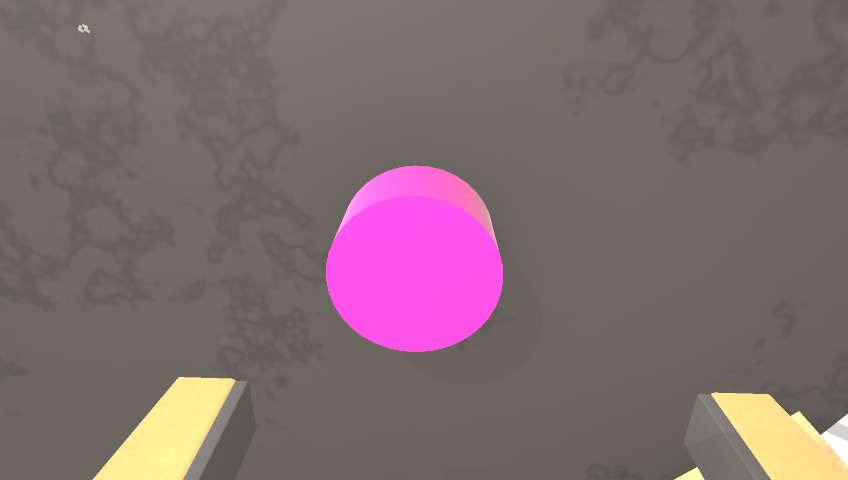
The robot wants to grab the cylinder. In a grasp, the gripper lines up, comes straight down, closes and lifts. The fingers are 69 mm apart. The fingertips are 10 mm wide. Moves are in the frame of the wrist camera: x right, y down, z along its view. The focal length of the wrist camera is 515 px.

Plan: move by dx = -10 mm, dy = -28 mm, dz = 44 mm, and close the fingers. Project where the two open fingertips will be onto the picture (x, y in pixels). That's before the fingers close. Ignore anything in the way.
[273, 230] and [555, 238]

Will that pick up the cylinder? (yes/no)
yes

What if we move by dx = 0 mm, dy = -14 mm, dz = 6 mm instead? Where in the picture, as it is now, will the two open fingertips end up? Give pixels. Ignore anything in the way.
[264, 310] and [671, 322]

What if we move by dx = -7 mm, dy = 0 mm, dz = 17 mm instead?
[248, 375] and [607, 386]
